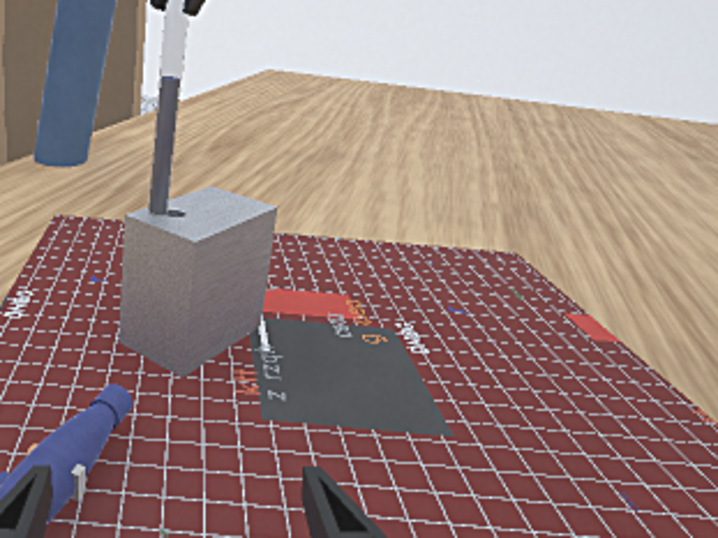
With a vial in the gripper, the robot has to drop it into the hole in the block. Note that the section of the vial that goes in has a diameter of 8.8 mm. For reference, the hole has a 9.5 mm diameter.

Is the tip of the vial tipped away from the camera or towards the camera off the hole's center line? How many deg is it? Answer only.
5 degrees away
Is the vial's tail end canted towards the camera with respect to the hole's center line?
yes
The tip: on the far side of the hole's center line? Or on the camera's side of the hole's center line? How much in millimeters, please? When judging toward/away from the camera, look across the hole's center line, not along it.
Can't tell exactly from this view: probably between 12.0 mm to the camera's side and 0.0 mm. A closer look or another angle would help.
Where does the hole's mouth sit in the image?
[174, 212]
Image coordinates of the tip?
[157, 212]
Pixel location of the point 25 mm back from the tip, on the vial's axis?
[162, 157]
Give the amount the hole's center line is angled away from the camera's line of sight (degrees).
69
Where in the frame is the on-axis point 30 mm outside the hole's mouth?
[180, 144]
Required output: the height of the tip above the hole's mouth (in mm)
0.5
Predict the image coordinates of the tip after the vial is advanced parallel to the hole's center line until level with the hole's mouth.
[157, 214]
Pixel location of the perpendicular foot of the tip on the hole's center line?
[174, 211]
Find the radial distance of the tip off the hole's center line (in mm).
7.9
